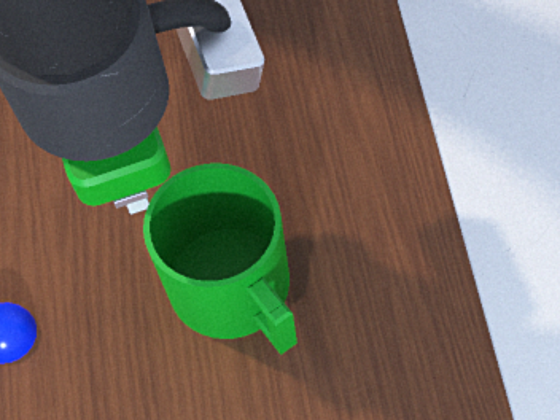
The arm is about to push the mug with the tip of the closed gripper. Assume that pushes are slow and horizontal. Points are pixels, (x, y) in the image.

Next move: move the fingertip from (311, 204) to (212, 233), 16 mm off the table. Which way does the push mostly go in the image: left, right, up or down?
left

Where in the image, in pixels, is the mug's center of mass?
(228, 265)

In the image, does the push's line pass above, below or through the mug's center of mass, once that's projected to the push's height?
Above it

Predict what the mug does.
It slides, and turns counterclockwise by about 35° (seen from above).
